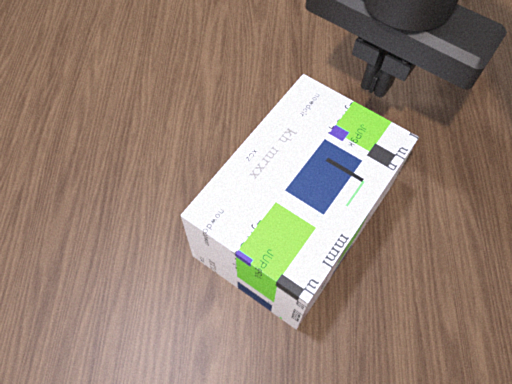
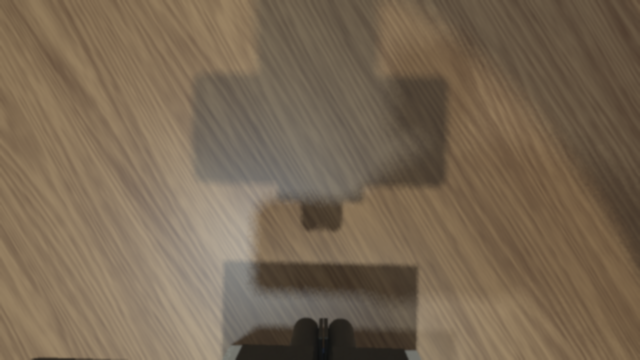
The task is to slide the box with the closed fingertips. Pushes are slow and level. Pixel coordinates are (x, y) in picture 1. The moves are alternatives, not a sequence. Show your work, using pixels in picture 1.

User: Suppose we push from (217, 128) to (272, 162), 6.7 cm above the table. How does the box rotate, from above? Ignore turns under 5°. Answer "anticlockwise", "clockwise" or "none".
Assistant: Center of mass: (299, 199)
The line of the push goes through the center of mass.
That leaves almost no lever to turn it.
Answer: none

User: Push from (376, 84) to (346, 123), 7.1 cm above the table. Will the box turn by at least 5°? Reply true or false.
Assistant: Center of mass: (299, 199)
The line of the push goes through the center of mass.
That leaves almost no lever to turn it.
Answer: false
